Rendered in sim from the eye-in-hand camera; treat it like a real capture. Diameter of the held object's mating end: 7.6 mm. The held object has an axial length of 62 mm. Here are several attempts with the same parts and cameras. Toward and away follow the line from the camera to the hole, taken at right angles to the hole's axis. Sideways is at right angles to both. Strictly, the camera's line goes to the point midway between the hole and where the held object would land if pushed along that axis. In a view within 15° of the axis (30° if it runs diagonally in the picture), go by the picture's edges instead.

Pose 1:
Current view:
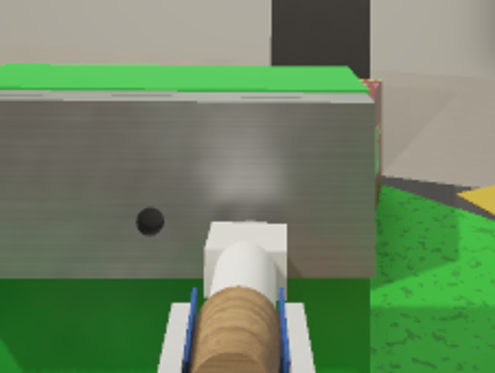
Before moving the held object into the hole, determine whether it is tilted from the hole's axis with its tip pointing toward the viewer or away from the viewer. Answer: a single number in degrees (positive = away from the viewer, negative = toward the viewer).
+2

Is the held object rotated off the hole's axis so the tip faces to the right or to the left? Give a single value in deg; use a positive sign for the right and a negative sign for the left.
+4

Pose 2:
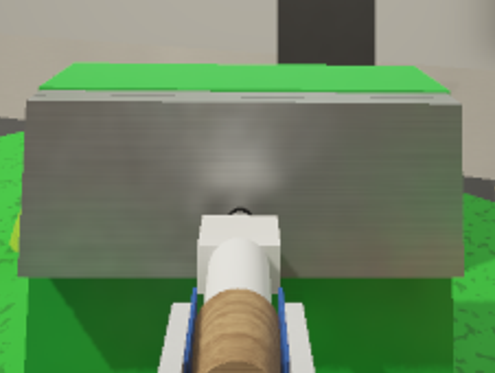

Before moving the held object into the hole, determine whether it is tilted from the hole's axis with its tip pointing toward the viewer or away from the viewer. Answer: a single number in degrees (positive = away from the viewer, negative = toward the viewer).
0

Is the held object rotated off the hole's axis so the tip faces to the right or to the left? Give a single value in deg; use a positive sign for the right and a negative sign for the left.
0

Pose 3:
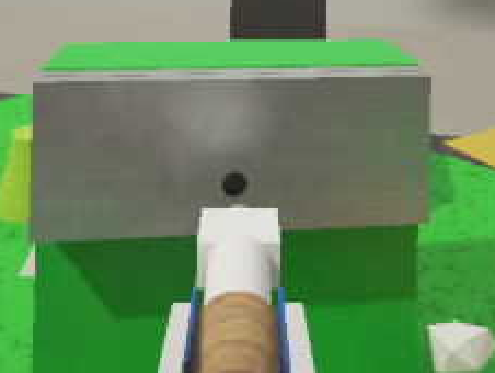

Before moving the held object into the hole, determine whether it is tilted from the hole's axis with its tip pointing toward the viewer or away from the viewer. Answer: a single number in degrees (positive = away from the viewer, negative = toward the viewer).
+1

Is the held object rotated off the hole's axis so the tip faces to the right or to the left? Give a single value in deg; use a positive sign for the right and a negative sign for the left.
+5

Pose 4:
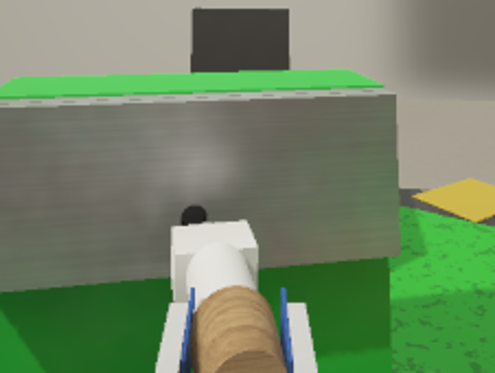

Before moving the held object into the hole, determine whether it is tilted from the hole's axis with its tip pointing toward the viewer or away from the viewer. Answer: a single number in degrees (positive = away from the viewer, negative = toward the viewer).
-1

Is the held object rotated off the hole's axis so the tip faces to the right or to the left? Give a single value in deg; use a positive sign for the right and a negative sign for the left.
-1

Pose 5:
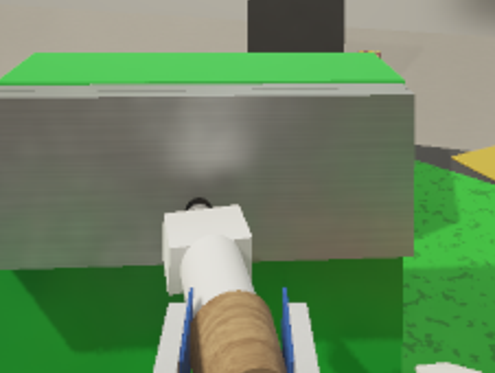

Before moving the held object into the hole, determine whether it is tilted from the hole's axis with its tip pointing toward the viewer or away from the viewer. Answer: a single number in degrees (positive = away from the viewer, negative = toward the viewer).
0

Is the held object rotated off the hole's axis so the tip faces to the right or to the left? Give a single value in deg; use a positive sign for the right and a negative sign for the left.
-10

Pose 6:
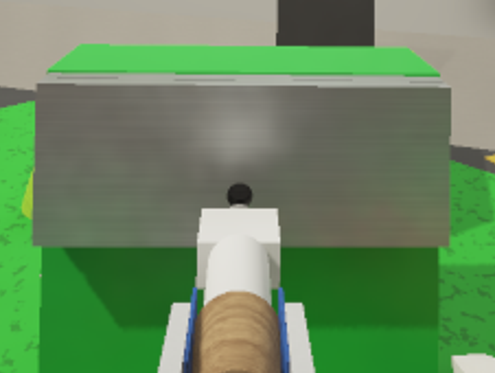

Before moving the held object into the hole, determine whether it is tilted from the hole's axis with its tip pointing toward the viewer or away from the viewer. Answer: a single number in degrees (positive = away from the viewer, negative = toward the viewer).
0

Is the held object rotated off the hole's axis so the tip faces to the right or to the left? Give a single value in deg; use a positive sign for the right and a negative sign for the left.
0

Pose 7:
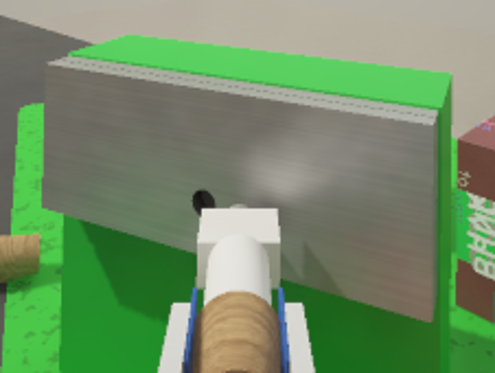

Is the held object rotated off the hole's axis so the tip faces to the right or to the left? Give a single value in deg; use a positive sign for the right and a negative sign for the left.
-19
